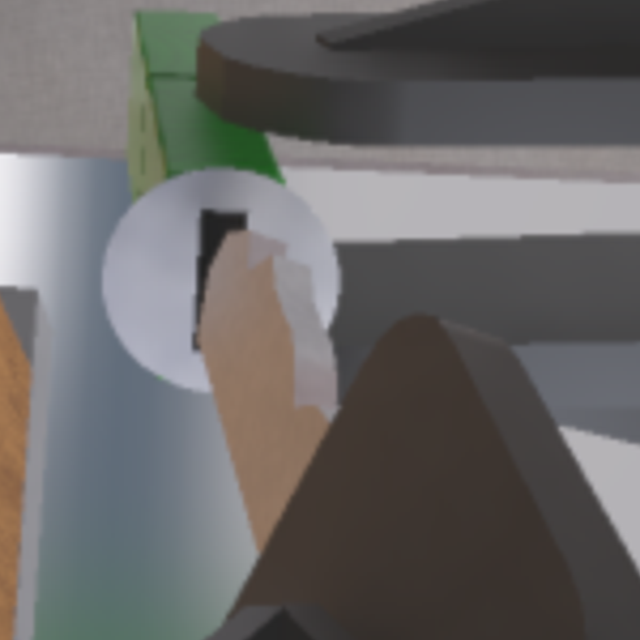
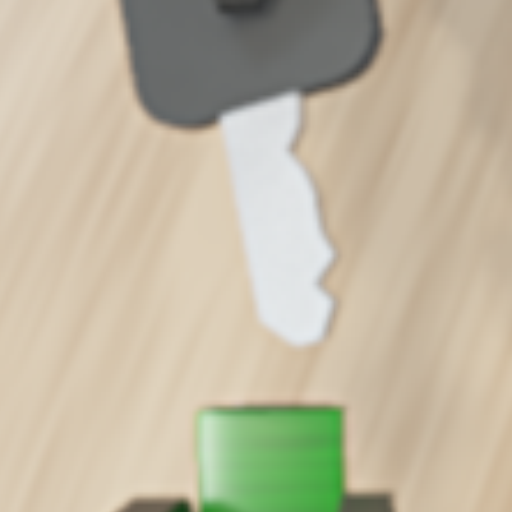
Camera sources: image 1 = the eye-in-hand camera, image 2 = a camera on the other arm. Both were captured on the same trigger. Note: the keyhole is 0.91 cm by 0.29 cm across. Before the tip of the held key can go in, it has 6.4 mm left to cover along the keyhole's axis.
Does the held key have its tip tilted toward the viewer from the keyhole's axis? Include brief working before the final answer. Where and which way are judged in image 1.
If it were straight, the held key would be seen about 20° from end-on
It's seen about 31° from end-on
Its back end leans 31 - 20 = 11° away from the viewer, so its tip points toward the viewer
=> yes

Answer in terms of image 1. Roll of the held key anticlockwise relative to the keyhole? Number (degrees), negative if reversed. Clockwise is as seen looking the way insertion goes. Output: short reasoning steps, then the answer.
Across its tip, its midline runs from x=218, y=250 to x=254, y=262
Matched to the keyhole, that would run from x=217, y=256 to x=255, y=257
So it's rolled about 20° clockwise
=> -20

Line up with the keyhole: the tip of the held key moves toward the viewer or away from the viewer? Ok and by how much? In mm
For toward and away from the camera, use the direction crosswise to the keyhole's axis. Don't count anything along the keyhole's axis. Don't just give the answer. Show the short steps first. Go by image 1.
Image 1: tip at x=236, y=256, keyhole at x=220, y=281
Image 2: tip at x=311, y=341, keyhole at x=272, y=410
Let g be the gap along the axis, d the offset away from image 1's camera, and s the offset to the right in image 1
s ≈ 1.3 mm
In image 1 it looks -1.2 mm out along the axis: 0.34 g + 0.94 d - 0.01 s = -1.2
In image 2 it looks 6.4 mm out along the axis: 1.0 g + 0.02 d + 0.09 s = 6.4
Solving: g = 6.4 mm, d = -3.6 mm
=> 3.6 mm away
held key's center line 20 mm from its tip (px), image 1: x=308, y=465
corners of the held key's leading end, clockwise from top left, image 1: x=227, y=232, x=263, y=244, x=245, y=280, x=209, y=268
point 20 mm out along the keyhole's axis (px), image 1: x=253, y=415
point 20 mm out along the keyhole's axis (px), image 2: x=270, y=203
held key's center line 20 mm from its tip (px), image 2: x=271, y=137
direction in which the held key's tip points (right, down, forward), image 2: [0.20, 0.98, 0.07]
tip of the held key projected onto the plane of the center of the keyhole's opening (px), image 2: x=313, y=409
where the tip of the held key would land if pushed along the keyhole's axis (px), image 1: x=226, y=222

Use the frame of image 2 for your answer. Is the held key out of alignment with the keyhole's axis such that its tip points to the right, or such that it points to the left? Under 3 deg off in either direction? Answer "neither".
right
